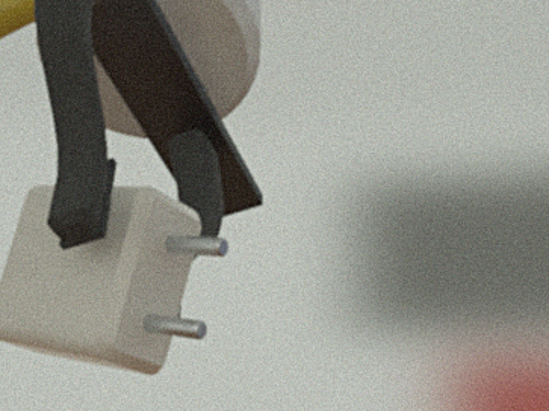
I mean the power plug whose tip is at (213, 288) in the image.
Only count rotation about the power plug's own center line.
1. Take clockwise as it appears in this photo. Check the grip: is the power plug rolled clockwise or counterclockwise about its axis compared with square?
counterclockwise
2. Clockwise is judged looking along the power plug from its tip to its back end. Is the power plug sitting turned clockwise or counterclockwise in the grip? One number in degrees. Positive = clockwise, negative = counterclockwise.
-22
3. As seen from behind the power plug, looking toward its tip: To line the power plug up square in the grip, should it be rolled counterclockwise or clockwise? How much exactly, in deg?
22 deg counterclockwise
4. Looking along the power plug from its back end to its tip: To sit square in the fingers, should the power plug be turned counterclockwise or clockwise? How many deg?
22 deg counterclockwise
